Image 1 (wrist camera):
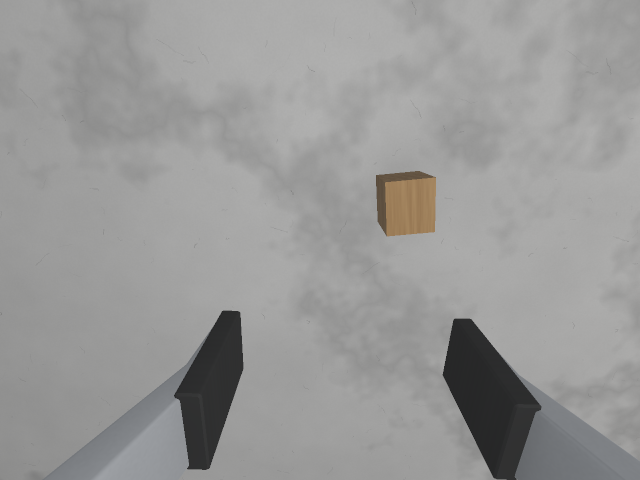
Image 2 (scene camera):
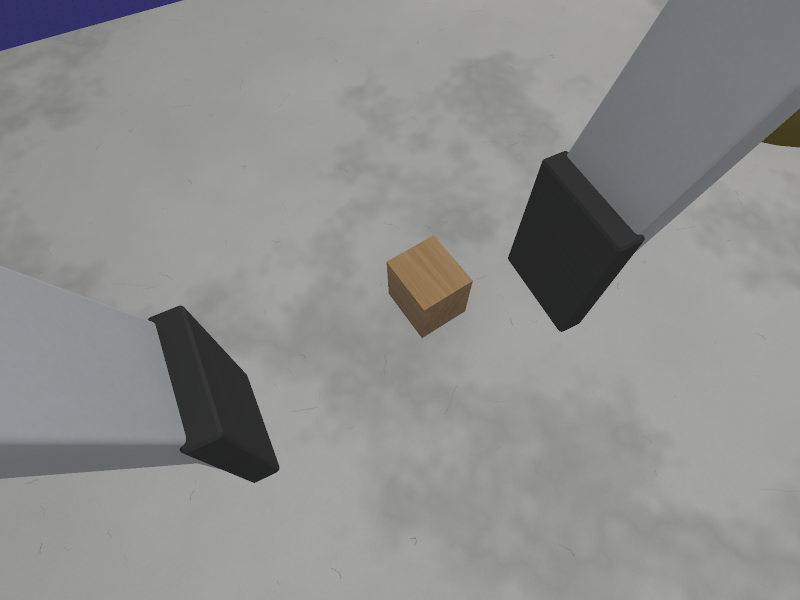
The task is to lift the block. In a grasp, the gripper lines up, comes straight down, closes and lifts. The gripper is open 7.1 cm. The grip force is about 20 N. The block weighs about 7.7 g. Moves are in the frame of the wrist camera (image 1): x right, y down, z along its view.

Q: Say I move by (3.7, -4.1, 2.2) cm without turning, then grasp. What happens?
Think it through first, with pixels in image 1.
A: Open fingertips: (343, 226) and (514, 232)
Their height above the table: 3.4 cm
Way in: clear.
Between the pads: nothing. They close 0.9 cm short of it.
Answer: The fingers miss it, and close on air.

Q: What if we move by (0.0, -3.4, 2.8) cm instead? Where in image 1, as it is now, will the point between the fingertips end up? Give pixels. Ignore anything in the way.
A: (339, 244)
